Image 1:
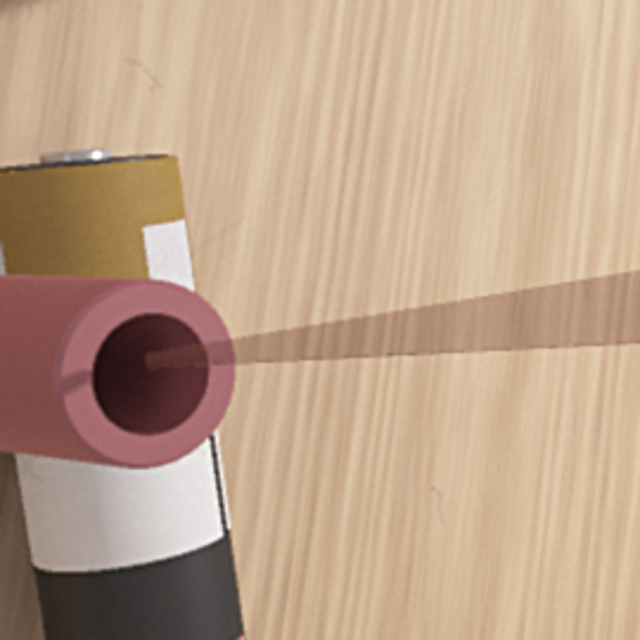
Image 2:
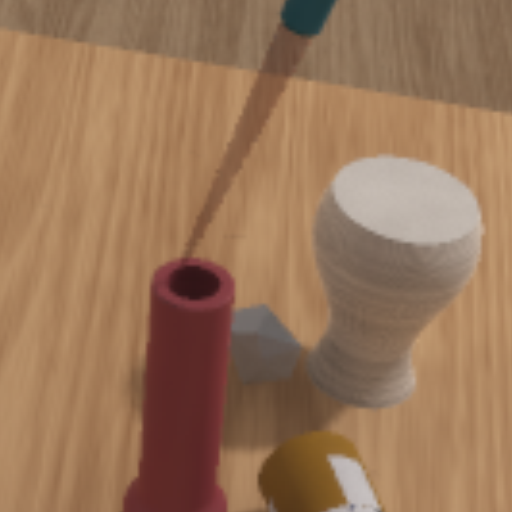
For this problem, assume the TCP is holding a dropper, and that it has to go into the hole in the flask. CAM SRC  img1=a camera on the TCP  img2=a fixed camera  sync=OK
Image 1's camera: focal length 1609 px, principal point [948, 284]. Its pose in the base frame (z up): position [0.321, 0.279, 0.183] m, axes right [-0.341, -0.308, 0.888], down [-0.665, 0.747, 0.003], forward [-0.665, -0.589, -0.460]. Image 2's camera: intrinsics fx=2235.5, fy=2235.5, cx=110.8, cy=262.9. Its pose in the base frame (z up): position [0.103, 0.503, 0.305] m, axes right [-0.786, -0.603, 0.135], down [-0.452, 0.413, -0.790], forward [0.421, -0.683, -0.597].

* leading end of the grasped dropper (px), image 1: [150, 360]
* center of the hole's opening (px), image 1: [152, 374]
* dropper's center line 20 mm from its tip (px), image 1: [390, 334]
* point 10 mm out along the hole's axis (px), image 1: [229, 380]
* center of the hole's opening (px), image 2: [193, 282]
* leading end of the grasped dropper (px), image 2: [182, 264]
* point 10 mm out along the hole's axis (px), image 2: [197, 237]
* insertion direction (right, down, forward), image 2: [-0.04, 0.78, 0.62]
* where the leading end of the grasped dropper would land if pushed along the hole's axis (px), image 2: [181, 278]
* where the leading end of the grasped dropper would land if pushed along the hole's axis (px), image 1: [127, 358]

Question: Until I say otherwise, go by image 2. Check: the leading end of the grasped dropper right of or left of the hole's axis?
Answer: left

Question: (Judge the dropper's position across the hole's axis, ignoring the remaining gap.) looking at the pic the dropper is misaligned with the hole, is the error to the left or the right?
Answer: to the left

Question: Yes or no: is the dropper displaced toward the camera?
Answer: No

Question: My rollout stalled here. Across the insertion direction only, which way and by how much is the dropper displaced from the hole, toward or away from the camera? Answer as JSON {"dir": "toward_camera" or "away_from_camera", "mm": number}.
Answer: {"dir": "away_from_camera", "mm": 1}

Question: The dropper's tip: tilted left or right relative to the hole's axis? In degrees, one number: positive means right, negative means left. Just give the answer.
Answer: -19

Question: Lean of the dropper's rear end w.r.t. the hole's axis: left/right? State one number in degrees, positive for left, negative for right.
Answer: -19

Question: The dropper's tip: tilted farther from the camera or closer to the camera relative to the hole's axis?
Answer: closer

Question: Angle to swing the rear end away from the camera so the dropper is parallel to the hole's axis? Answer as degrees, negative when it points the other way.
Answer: -10

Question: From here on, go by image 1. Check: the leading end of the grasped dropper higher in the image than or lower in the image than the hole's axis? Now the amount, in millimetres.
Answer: 1 mm higher

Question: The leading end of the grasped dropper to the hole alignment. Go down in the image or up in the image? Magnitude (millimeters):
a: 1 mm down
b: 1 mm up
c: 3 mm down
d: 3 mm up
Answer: a
